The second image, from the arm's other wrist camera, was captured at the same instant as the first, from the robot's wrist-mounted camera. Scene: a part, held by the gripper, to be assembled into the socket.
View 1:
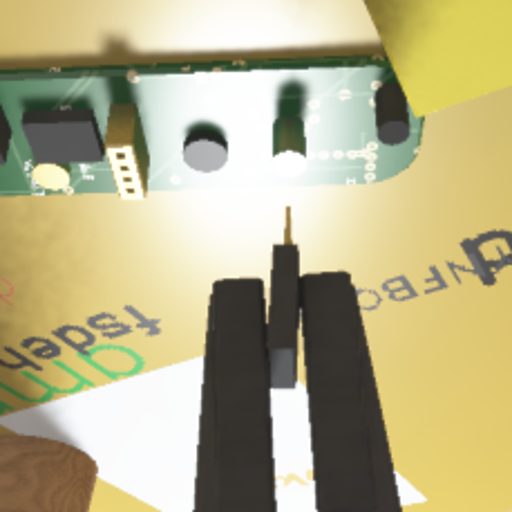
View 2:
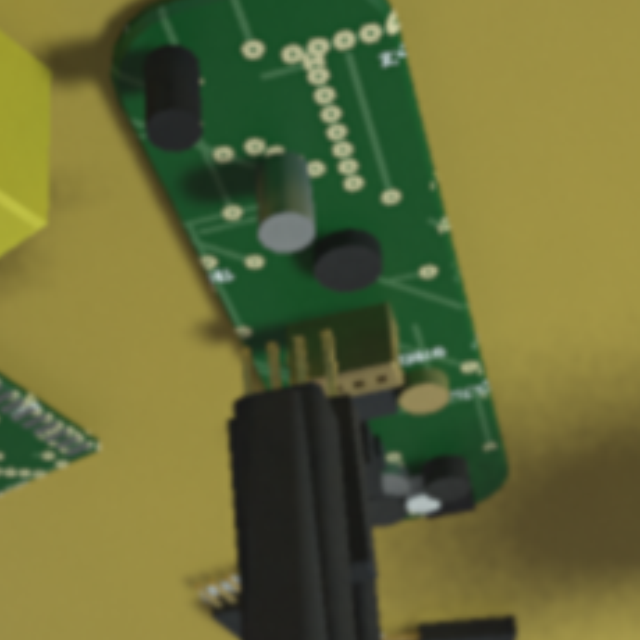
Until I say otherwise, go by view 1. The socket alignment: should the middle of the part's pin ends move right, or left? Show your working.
Tip at (289, 224), socket at (125, 174)
Gap along the axis ≈ 11.6 mm
Pushed straight in, it lands at (288, 164)
Its miss has a component of 161.9 px right
Scale that way ≈ 6.57 px/mm
Offset = 161.9 / 6.57 = 24.6 mm
Final answer: left
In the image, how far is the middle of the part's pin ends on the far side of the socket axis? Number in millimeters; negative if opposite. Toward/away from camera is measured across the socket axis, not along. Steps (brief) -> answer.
View 1: tip at (289, 224), socket at (125, 174)
View 2: tip at (285, 341), socket at (347, 387)
Let g be the gap along the axis, d the offset away from view 1's camera, and s the offset to the right in view 1
s ≈ 24.6 mm
In view 1 it looks 3.6 mm out along the axis: 0.74 g + 0.66 d - 0.08 s = 3.6
In view 2 it looks -5.1 mm across the axis (right is positive): 1.0 d - 0.02 s = -5.1
Solving: g = 11.6 mm, d = -4.6 mm
Final answer: -4.6
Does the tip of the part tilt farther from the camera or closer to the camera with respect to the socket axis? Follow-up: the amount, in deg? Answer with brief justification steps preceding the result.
If it were straight, the part would be seen about 51° from end-on
It's seen about 51° from end-on
Its rear end leans 51 - 51 = 0°
Final answer: 0°
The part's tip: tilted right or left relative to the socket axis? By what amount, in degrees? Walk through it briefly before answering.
Tip at (289, 224)
20 mm back along its center line: (283, 342)
If it were straight, that would be at (290, 342)
The difference has a component of 7.4 px left
At about 7.44 px/mm, that's 7.4 / 7.44 = 1.0 mm
Its rear end leans asin(1.0 / 20) = 3° that way, so its tip points right
Final answer: right, 3°
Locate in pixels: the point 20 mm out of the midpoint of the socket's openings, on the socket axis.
(114, 280)
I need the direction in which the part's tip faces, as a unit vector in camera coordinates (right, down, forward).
[0.05, -0.87, 0.49]
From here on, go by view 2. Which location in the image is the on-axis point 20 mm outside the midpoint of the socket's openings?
(363, 546)
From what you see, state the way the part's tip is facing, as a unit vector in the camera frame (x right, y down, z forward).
[-0.08, -0.91, 0.41]
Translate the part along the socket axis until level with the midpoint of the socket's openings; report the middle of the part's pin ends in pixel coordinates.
(277, 243)
